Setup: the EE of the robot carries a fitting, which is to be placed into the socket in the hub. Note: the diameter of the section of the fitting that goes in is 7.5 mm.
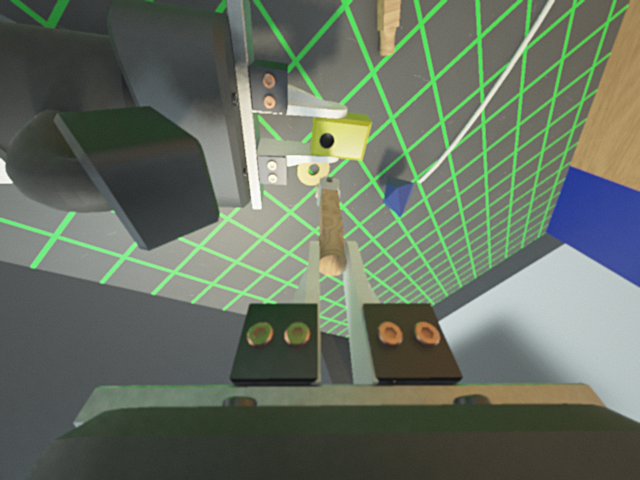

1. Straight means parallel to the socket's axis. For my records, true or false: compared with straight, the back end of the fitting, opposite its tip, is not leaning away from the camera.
True
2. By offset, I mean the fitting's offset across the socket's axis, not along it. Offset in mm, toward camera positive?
-20.7 mm
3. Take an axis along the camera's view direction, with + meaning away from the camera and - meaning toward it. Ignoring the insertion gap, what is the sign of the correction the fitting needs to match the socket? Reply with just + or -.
-
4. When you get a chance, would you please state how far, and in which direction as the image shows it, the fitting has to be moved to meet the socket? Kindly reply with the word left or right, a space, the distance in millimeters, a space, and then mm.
right 2.4 mm
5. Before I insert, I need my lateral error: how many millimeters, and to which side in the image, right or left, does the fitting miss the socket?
2.4 mm, left
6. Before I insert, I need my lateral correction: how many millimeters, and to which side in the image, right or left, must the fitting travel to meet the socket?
2.4 mm, right
